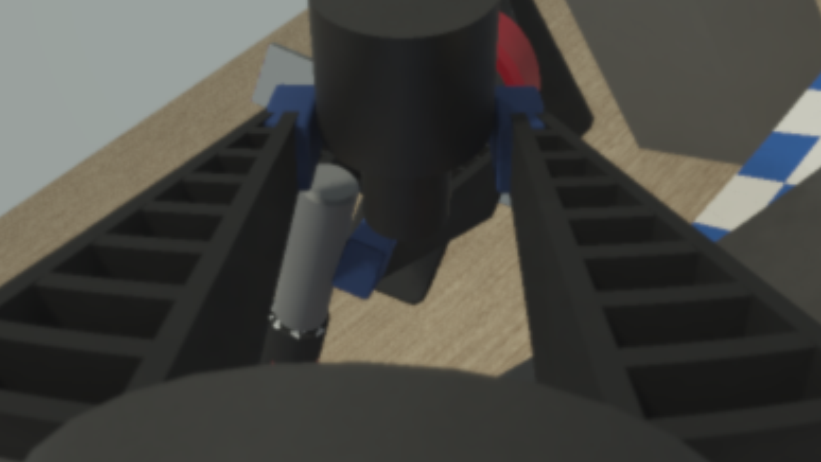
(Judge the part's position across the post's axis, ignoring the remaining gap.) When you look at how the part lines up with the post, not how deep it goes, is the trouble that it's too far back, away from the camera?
No

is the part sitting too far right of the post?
yes

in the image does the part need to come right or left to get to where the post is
left

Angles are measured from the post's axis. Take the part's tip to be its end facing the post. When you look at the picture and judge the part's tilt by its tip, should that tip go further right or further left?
The tip should go further left.

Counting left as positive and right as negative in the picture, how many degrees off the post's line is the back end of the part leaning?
13°

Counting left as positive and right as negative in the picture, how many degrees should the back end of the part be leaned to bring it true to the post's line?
-13°

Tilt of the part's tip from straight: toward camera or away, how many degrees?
Away, 3°

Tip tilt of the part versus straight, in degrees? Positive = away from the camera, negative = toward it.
+3°

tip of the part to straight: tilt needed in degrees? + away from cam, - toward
-3°
